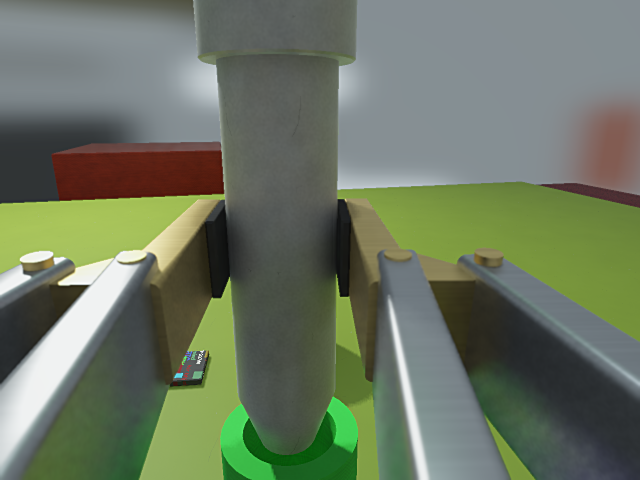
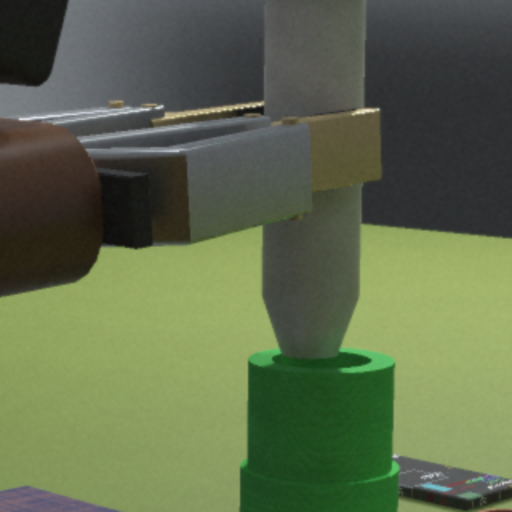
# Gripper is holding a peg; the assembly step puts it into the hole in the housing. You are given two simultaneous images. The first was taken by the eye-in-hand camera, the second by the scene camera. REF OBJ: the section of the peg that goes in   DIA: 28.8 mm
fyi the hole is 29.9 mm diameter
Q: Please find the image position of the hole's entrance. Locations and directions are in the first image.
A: (289, 429)
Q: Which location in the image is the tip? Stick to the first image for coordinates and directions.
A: (288, 434)
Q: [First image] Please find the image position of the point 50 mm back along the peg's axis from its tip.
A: (284, 283)
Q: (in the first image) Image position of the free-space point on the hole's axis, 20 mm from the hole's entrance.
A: (288, 374)
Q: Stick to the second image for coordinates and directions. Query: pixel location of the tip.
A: (309, 353)
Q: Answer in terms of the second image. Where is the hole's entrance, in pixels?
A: (321, 359)
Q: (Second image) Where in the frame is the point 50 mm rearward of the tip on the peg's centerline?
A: (312, 184)
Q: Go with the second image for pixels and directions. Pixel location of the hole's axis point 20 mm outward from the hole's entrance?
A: (322, 292)
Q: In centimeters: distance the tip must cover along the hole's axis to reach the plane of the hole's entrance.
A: 0.2 cm
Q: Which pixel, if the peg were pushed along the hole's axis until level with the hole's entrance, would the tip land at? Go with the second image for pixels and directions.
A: (309, 361)
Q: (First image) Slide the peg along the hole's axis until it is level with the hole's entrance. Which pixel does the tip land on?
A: (288, 440)
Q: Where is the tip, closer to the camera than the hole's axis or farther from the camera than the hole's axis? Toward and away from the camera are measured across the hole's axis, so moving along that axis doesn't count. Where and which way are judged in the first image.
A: Closer
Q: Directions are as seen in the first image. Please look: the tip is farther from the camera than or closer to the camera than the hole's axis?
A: Closer
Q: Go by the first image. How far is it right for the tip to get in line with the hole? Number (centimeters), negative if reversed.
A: 0.1
